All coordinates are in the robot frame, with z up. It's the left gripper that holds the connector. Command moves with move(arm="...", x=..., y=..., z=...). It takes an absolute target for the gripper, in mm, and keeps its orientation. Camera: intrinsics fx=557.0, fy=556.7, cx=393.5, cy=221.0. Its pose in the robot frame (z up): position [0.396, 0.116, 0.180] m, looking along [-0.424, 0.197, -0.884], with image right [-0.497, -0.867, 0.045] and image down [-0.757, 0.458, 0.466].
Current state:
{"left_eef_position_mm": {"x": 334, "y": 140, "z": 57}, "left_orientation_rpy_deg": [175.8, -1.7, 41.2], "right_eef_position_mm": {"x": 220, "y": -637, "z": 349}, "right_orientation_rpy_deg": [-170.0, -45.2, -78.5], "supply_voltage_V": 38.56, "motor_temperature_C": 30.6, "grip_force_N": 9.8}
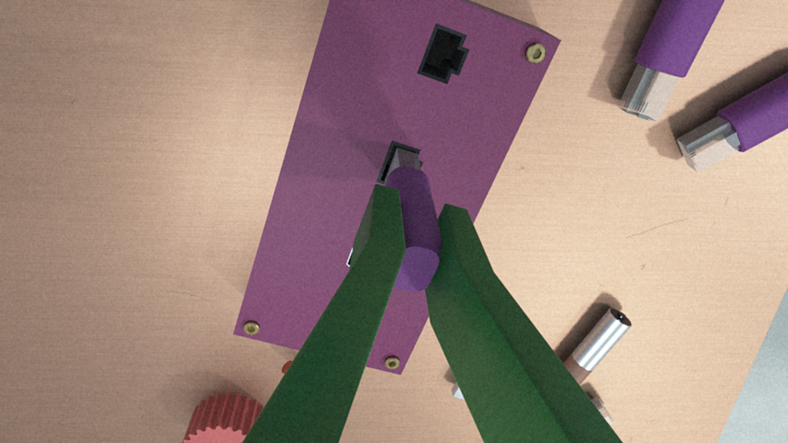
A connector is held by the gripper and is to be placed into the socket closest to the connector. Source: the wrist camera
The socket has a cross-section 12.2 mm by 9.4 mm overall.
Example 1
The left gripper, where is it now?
{"x": 334, "y": 140, "z": 57}

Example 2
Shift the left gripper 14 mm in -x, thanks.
move(arm="left", x=320, y=140, z=57)

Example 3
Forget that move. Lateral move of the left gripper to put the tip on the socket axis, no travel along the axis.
move(arm="left", x=334, y=141, z=57)
